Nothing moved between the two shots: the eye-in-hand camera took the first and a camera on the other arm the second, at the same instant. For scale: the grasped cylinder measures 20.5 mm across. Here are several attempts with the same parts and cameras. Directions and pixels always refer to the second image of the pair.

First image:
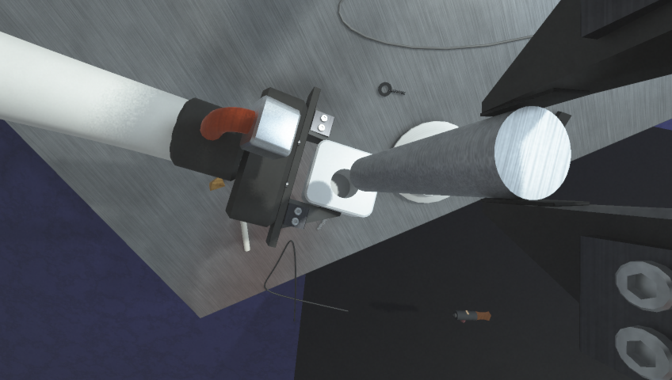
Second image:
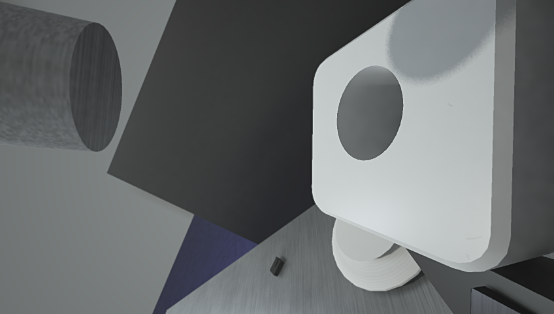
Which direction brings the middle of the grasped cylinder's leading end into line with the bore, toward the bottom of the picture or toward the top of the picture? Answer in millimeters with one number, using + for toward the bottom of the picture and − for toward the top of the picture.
0.0
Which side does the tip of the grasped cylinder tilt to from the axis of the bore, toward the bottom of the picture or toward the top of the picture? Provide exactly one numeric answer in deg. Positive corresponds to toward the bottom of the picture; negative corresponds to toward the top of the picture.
+4
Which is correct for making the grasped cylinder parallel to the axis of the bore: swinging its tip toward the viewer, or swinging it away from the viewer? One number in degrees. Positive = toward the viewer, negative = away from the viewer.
-4
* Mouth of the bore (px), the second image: (364, 114)
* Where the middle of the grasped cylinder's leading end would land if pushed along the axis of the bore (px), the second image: (364, 114)
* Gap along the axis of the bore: 55.0 mm

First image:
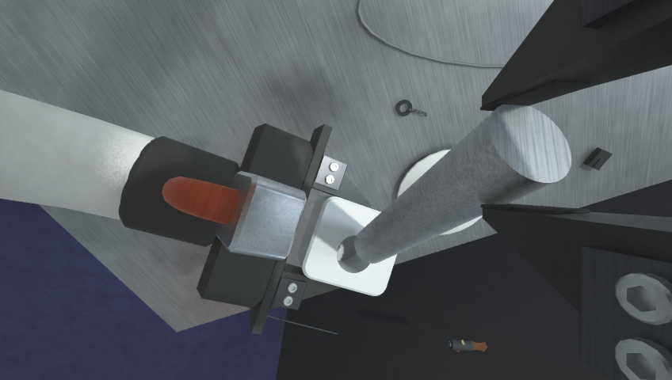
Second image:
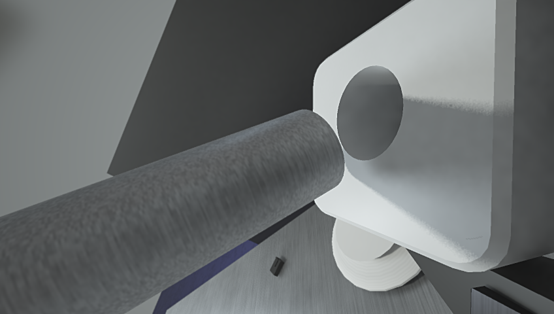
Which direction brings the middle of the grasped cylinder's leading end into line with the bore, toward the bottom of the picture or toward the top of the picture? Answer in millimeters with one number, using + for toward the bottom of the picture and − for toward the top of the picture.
-9.6
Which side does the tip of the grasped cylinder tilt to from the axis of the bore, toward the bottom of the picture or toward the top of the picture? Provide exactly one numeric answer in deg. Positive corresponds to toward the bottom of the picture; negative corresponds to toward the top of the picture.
-21
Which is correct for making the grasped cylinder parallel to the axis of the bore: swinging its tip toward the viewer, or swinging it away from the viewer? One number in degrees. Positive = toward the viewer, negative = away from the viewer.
+11
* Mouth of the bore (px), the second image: (364, 114)
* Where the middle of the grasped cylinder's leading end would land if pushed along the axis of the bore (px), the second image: (355, 151)
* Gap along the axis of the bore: 13.1 mm

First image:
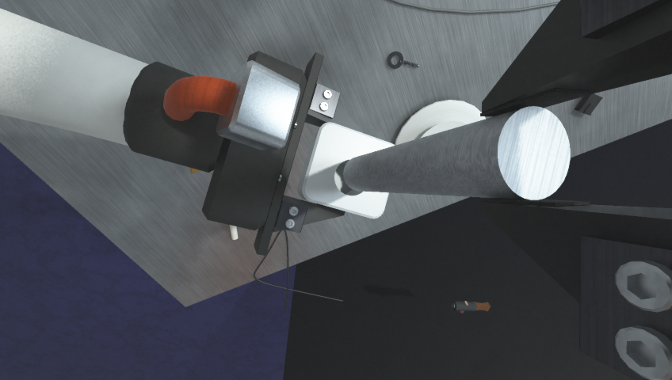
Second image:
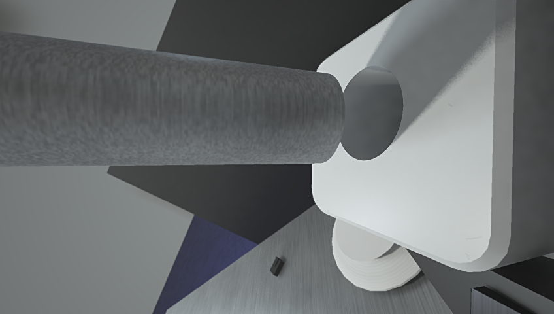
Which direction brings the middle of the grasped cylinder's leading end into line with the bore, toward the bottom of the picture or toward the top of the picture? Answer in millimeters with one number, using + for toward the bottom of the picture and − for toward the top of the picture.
-2.0
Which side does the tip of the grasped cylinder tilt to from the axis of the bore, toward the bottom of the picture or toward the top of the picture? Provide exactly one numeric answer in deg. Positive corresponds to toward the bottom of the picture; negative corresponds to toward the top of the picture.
-1
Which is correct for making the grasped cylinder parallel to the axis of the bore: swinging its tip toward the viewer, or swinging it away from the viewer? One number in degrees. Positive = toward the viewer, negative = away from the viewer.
-2
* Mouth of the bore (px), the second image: (364, 114)
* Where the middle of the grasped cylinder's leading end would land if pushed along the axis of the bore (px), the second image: (362, 122)
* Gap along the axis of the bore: 12.7 mm
